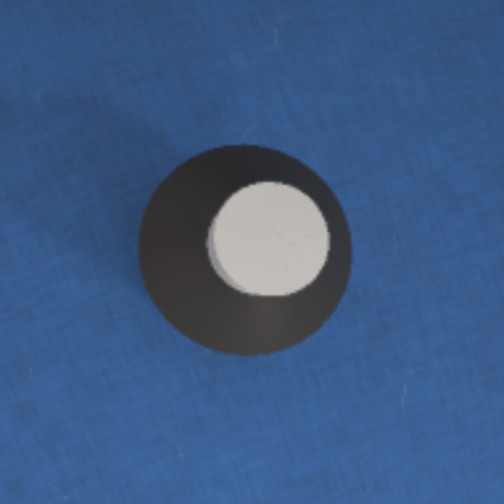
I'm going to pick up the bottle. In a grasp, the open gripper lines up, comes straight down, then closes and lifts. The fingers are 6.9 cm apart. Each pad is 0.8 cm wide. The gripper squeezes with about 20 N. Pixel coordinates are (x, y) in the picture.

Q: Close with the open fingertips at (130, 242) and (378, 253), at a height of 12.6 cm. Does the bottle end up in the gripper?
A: Yes
